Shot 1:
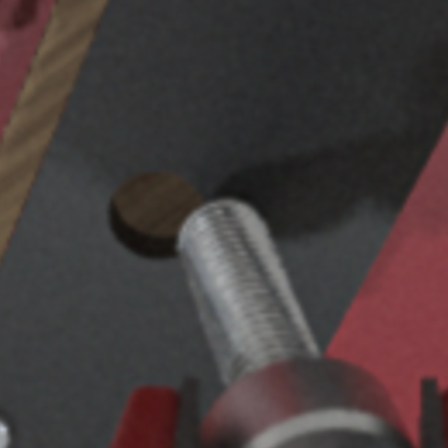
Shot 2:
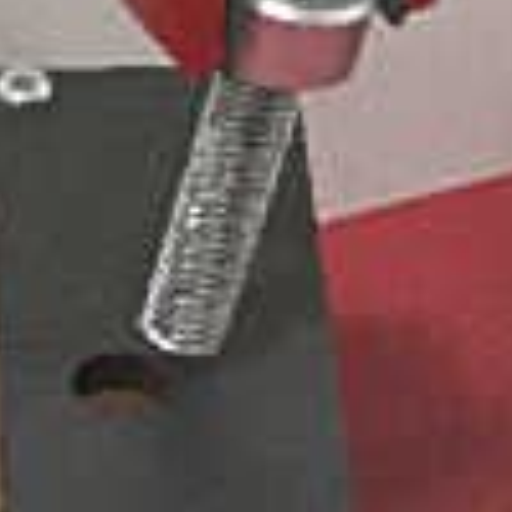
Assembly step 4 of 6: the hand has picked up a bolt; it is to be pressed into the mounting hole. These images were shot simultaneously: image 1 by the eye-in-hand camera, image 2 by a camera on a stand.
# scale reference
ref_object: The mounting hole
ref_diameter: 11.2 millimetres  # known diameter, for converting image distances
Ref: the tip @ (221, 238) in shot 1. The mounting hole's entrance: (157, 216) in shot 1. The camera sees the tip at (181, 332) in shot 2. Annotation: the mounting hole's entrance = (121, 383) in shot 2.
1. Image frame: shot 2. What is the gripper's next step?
Swing the bolt's rear end 11.2° left and 5.8° toward the camera, pivoting on its tip. Shift the bolt 6.5 mm left and 3.7 mm toward the camera. Then push it straight in.
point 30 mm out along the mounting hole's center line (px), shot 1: (134, 357)
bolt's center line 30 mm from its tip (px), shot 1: (276, 384)
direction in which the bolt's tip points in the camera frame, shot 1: [-0.22, -0.50, 0.84]
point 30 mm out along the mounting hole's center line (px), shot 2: (132, 179)
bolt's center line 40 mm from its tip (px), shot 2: (272, 43)
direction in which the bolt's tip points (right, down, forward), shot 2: [-0.17, 0.76, 0.63]
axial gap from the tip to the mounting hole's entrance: 5.0 mm
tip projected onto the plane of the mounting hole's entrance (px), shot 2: (179, 365)
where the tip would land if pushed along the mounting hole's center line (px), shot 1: (223, 217)
